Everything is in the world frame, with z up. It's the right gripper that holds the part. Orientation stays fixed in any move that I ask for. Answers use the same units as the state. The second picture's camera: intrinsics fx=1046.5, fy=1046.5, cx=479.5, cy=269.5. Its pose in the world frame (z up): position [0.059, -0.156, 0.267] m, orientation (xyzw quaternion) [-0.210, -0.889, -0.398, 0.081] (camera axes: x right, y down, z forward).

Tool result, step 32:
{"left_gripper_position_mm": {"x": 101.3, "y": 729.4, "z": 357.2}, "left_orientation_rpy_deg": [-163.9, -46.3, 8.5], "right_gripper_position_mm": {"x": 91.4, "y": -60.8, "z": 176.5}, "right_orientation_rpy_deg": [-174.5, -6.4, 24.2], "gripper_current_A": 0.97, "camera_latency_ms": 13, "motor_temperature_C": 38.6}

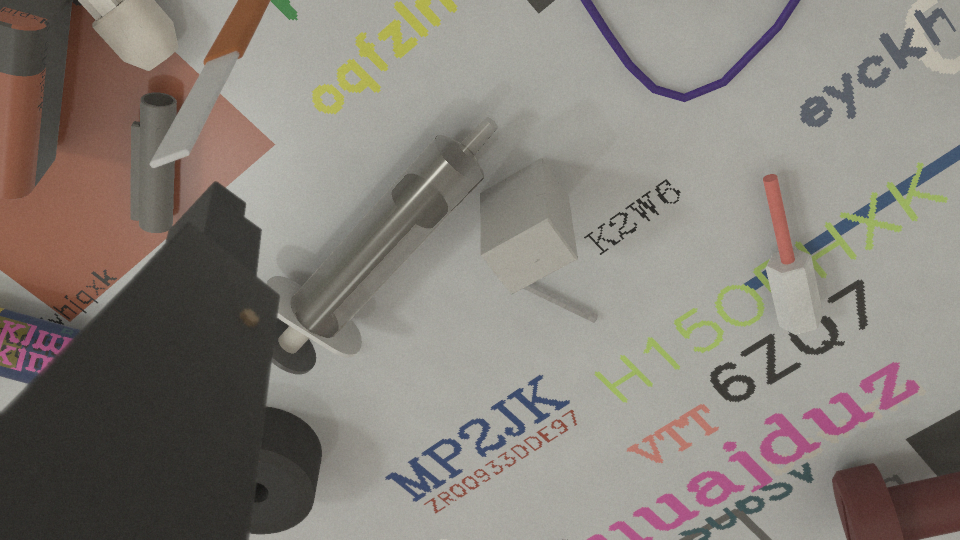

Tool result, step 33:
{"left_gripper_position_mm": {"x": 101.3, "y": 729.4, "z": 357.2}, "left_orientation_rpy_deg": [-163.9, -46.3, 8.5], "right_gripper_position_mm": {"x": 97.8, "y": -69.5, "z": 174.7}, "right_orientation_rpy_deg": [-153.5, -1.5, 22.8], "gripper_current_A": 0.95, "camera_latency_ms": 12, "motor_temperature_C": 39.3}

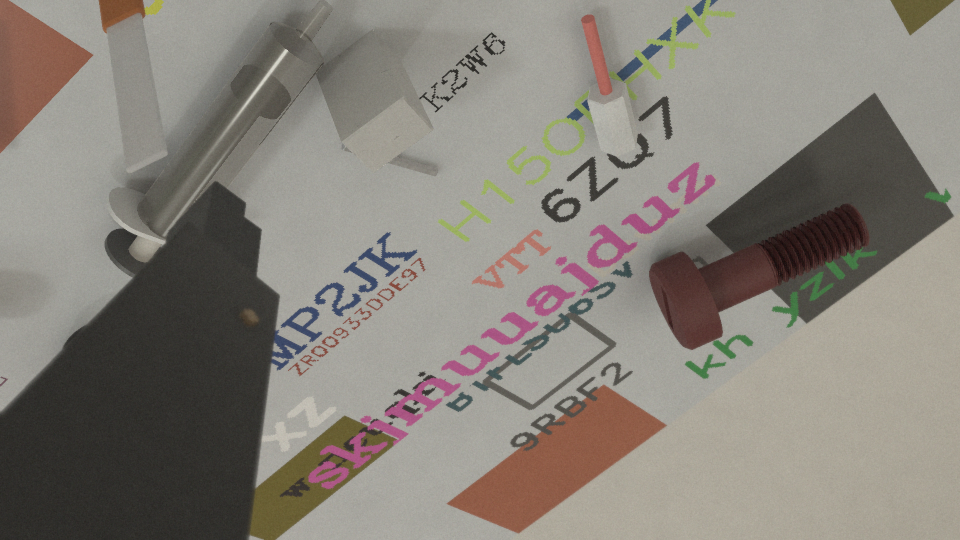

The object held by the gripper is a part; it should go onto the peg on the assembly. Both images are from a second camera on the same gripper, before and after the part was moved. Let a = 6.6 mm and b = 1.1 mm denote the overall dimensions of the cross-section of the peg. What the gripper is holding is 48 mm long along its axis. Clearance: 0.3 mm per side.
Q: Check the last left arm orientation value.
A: [-163.9, -46.3, 8.5]
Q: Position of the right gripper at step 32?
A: {"x": 91.4, "y": -60.8, "z": 176.5}
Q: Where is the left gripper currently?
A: {"x": 101.3, "y": 729.4, "z": 357.2}
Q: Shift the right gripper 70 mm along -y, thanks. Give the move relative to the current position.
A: {"x": 0.0, "y": -70.0, "z": 0.0}
